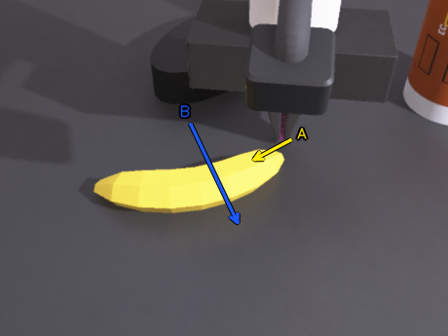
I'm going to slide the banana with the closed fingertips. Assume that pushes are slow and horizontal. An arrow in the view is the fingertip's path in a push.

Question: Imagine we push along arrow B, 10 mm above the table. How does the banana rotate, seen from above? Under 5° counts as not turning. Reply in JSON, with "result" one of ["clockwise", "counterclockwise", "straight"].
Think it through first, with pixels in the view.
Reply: The push goes from (190, 124) to (237, 222).
In the view, it goes mostly down.
The center of mass is at (196, 183).
The push's line passes right of the center of mass.
Pushing down, right of the center of mass, turns it clockwise.
Answer: {"result": "clockwise"}
